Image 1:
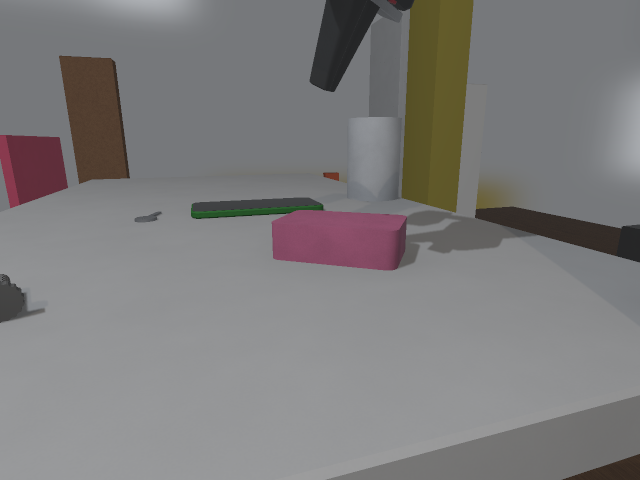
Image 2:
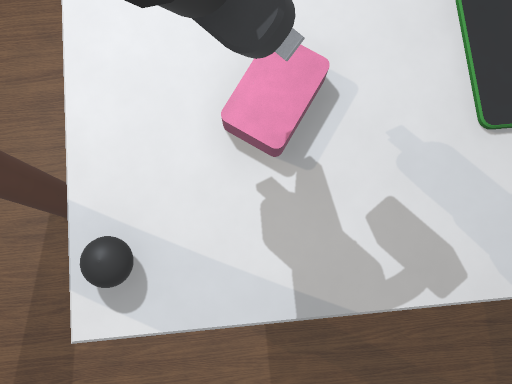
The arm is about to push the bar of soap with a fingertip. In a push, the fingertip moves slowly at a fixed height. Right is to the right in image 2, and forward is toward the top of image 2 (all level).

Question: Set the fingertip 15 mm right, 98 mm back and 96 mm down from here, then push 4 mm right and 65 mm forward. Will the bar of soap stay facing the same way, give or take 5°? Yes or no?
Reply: Yes
